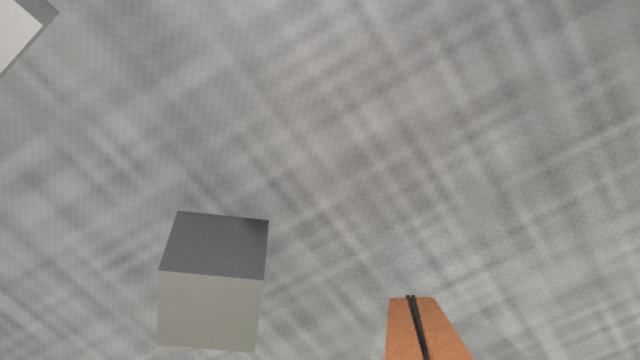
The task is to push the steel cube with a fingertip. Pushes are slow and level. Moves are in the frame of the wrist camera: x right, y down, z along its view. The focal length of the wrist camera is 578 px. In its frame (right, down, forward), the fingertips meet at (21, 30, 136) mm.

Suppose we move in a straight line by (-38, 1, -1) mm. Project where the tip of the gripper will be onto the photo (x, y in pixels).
(245, 313)

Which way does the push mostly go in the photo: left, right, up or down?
left

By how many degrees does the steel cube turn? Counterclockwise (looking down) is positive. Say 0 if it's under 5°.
-10

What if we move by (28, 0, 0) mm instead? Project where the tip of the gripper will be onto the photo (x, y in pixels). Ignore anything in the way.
(529, 308)

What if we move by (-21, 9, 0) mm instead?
(319, 347)
